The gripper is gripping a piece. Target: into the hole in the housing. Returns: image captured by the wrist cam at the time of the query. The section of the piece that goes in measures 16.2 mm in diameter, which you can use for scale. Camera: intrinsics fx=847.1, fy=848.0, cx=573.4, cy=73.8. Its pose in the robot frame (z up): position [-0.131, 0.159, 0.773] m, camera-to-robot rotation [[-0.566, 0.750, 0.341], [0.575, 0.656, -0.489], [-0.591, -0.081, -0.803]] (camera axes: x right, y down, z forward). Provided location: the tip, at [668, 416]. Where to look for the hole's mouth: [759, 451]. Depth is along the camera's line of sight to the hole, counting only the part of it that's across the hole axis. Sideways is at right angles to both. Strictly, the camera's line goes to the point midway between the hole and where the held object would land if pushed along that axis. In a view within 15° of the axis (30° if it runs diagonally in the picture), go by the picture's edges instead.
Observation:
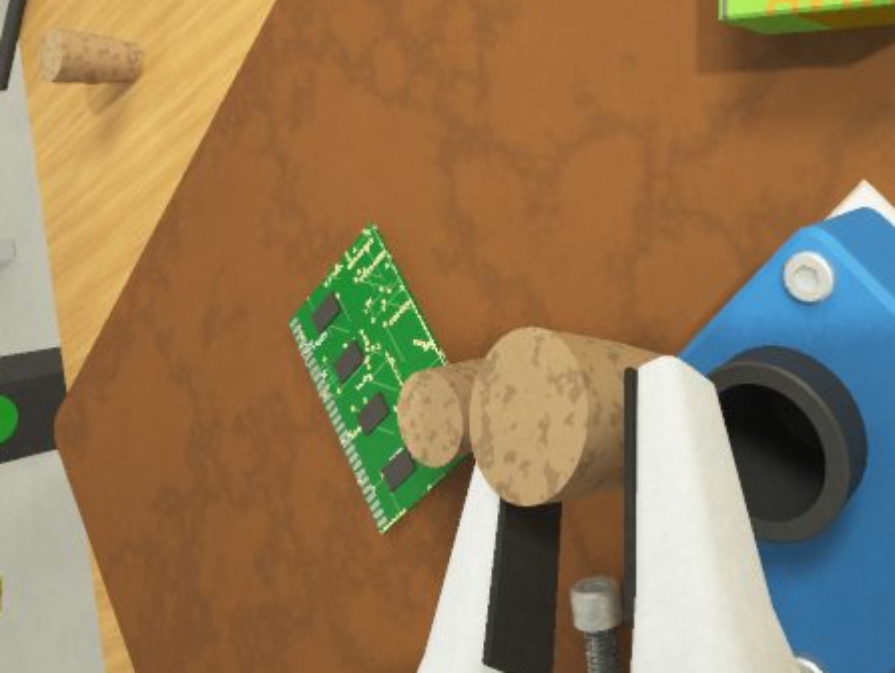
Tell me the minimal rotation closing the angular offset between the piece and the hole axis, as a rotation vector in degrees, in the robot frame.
[-18, 4, 0]

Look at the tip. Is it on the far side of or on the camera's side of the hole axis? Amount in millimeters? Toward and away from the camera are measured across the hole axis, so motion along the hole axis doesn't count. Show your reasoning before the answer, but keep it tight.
Tip at [668, 416], hole at [759, 451]
Gap along the axis ≈ 6.6 mm
Pushed straight in, it lands at [691, 400]
Its miss has a component of 25.4 px away from the camera
Scale that way ≈ 6.8 px/mm
Offset = 25.4 / 6.8 = 3.7 mm
Answer: far side, 3.7 mm

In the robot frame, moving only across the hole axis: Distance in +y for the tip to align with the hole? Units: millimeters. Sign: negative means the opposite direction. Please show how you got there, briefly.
Move down in the image ≈ 9.6 mm, along [0.08, 0.99, -0.07]
Move away from the camera ≈ -3.7 mm, along [1.00, -0.08, 0.01]
y: 9.6 × 0.99 + -3.7 × -0.08 = 9.8 mm
Answer: 9.8

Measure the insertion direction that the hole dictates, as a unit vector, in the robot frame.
[0.00, -0.07, -1.00]

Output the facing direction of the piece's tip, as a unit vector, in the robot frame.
[0.08, 0.23, -0.97]

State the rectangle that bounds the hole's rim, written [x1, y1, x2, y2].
[699, 383, 825, 521]

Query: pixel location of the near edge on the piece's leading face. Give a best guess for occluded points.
[707, 385]

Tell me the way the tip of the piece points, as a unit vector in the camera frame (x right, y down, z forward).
[0.66, 0.29, 0.69]
